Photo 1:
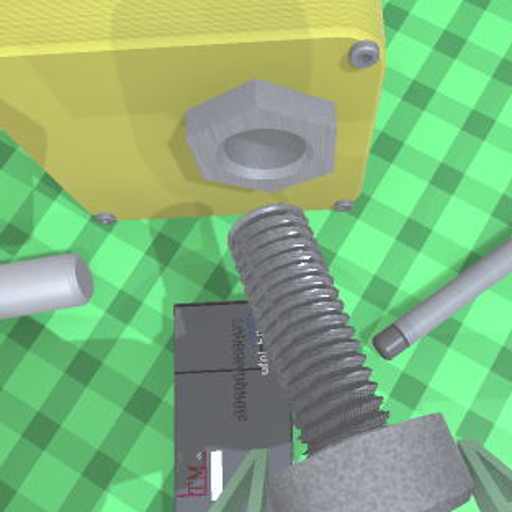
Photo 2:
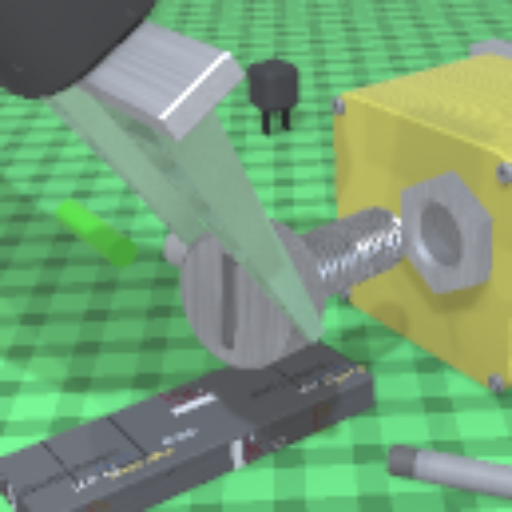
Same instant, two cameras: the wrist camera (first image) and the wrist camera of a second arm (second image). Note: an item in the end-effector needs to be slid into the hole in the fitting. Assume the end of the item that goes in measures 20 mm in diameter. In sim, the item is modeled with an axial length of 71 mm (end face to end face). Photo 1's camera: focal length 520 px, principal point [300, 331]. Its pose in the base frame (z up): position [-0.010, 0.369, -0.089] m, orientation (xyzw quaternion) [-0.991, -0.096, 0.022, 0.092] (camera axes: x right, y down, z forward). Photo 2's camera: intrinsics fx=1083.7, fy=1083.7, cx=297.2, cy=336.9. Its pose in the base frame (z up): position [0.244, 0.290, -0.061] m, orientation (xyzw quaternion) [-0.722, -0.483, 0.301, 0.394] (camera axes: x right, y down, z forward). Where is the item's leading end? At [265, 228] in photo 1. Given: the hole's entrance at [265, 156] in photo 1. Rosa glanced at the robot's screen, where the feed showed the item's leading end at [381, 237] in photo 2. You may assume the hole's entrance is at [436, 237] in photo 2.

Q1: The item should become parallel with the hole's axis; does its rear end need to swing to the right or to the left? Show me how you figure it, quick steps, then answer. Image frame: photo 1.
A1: Tip at [265, 228]
50 mm back along its center line: [344, 428]
If it were straight, that would be at [273, 445]
The difference has a component of 69.4 px to the right
At about 4.76 px/mm, that's 69.4 / 4.76 = 14.6 mm
Its rear end leans asin(14.6 / 50) = 17° that way, so its tip points to the left
=> left
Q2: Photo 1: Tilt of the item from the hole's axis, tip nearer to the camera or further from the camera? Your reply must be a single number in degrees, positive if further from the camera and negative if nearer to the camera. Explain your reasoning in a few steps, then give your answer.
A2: If it were straight, the item would be seen about 68° from end-on
It's seen about 59° from end-on
Its rear end leans 68 - 59 = 9° nearer to the camera, so its tip points further from the camera
=> 9
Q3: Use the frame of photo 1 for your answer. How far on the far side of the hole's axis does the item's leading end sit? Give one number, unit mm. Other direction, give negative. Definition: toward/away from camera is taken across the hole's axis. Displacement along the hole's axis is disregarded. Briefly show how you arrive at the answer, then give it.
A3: Photo 1: tip at [265, 228], hole at [265, 156]
Photo 2: tip at [381, 237], hole at [436, 237]
Let g be the gap along the axis, d the offset away from photo 1's camera, and s the offset to the right in photo 1
s ≈ -0.5 mm
In photo 1 it looks 16.0 mm out along the axis: 0.87 g + 0.49 d = 16.0
In photo 2 it looks -5.6 mm across the axis (down is positive): 0.8 d + 0.6 s = -5.6
Solving: g = 22.1 mm, d = -6.6 mm
=> -6.6
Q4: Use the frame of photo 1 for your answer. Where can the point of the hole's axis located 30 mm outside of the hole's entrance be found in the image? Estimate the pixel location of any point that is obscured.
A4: [269, 268]
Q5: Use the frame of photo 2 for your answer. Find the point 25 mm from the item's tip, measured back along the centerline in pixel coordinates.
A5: [332, 258]
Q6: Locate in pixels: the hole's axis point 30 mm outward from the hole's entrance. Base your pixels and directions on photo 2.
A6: [361, 265]
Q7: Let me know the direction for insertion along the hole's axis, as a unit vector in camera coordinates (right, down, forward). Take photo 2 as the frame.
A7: [0.82, -0.33, 0.47]
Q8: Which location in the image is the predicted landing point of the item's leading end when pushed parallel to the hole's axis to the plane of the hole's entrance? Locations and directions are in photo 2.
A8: [436, 217]
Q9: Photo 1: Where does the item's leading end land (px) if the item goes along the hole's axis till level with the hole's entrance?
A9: [262, 142]
